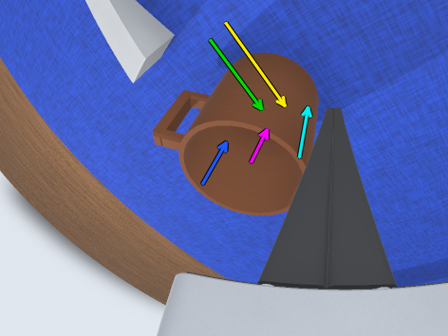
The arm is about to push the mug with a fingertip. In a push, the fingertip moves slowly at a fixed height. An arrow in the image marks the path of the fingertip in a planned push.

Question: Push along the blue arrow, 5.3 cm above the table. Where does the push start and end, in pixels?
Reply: From (202, 183) to (226, 142)

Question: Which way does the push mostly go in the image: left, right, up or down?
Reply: up

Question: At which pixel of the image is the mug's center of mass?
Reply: (251, 123)

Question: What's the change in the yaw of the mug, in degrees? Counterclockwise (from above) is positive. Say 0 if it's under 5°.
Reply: -8
